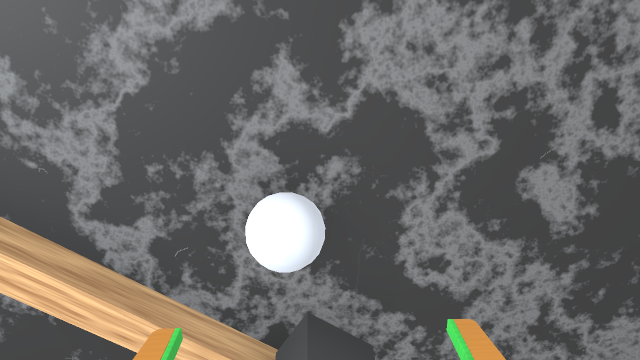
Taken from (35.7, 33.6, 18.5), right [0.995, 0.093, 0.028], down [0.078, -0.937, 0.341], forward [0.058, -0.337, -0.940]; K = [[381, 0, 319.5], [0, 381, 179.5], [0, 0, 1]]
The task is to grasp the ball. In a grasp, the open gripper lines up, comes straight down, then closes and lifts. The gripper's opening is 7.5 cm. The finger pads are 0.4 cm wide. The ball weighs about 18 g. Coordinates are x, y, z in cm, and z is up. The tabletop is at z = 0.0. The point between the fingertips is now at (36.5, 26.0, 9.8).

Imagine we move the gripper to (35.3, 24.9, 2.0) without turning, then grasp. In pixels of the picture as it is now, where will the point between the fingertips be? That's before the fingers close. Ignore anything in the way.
(286, 233)

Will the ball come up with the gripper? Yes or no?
Yes

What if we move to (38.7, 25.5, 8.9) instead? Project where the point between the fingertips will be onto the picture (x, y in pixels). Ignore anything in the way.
(384, 326)

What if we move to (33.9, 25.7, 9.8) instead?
(222, 333)
